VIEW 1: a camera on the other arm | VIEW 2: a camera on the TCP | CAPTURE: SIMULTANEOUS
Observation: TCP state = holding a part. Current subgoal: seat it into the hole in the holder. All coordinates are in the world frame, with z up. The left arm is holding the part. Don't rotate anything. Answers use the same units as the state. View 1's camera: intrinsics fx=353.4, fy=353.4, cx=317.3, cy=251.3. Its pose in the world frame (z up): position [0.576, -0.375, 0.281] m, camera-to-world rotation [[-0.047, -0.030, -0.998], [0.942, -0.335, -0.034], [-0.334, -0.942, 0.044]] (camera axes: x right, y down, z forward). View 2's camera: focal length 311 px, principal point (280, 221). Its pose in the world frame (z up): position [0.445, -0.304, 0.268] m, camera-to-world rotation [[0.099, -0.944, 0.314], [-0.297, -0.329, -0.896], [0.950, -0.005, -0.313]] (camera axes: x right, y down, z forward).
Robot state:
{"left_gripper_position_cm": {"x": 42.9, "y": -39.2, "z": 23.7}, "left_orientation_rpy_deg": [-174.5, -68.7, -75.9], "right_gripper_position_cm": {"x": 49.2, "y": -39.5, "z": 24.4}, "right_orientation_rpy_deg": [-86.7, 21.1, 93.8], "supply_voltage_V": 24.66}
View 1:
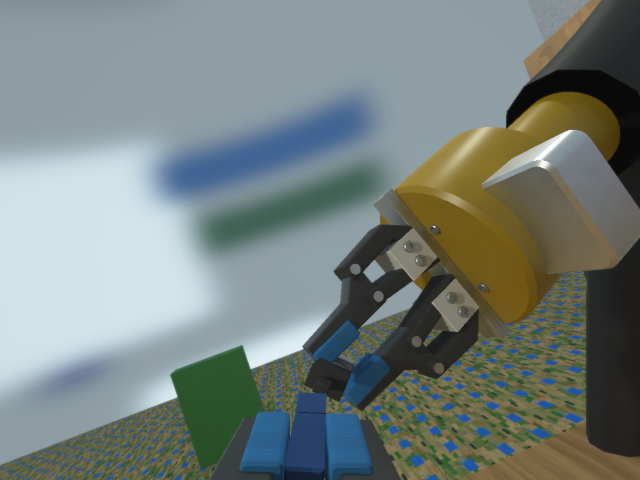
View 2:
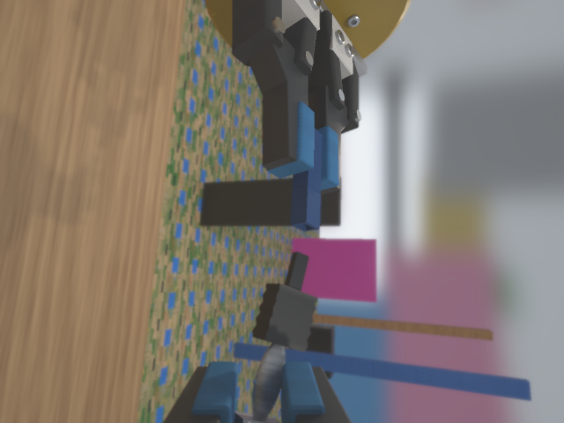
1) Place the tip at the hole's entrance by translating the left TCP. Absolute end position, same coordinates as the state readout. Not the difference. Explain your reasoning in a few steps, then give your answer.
Now at {"x": 42.9, "y": -39.2, "z": 23.7}
Move by {"x": 0.9, "y": -0.2, "z": 0.0}
x: 42.9 + 0.9 = 43.8
y: -39.2 - 0.2 = -39.4
z: 23.7 + 0.0 = 23.7
Answer: {"x": 43.8, "y": -39.4, "z": 23.7}
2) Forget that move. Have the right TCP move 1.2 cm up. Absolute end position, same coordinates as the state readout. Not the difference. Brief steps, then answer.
Now at {"x": 49.2, "y": -39.5, "z": 24.4}
Move by {"x": 0.0, "y": 0.0, "z": 1.2}
x: 49.2 + 0.0 = 49.2
y: -39.5 + 0.0 = -39.5
z: 24.4 + 1.2 = 25.6
Answer: {"x": 49.2, "y": -39.5, "z": 25.6}
